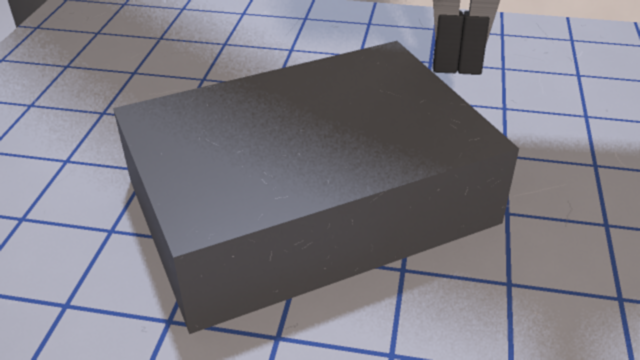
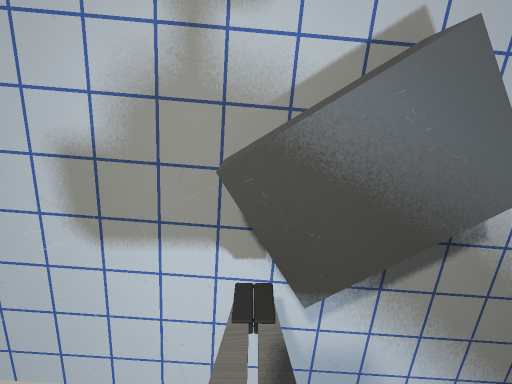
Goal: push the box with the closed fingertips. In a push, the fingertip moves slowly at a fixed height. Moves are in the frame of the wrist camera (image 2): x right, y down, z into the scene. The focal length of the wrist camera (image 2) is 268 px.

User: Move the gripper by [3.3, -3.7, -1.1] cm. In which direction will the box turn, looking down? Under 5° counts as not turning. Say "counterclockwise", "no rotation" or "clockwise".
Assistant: no rotation

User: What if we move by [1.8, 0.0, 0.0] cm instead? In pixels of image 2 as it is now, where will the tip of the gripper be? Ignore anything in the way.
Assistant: [289, 288]
